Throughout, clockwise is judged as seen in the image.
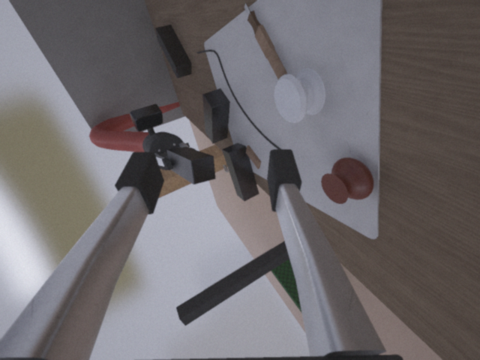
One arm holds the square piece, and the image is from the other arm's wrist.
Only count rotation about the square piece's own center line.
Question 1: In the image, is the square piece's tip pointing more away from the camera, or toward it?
Toward
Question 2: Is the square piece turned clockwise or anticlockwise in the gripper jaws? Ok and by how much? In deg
Clockwise, 12.2°
